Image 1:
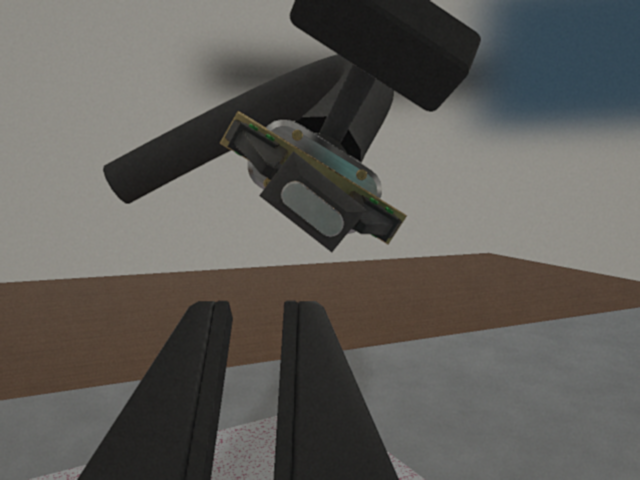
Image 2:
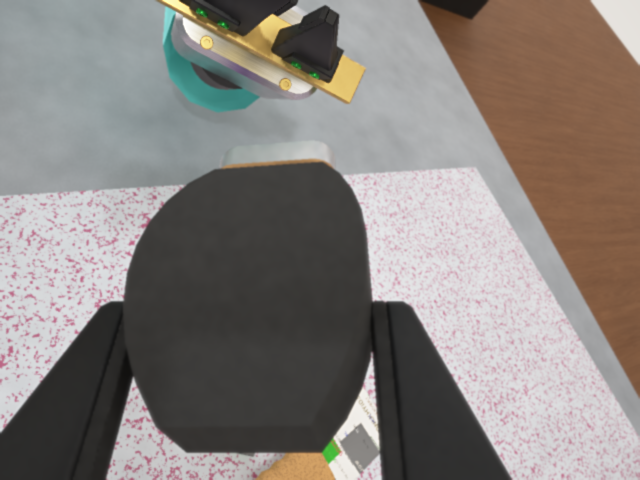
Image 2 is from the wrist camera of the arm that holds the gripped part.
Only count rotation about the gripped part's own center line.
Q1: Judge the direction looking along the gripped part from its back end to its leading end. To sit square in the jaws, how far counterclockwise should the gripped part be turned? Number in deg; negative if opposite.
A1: -7
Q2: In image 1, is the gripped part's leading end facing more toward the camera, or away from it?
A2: Toward
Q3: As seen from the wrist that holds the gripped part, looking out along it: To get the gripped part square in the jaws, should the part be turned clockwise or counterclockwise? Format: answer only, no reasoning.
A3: Clockwise
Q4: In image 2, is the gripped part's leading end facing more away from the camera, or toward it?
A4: Away
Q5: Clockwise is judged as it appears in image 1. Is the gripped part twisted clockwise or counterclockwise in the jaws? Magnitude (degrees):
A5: Clockwise, 7°
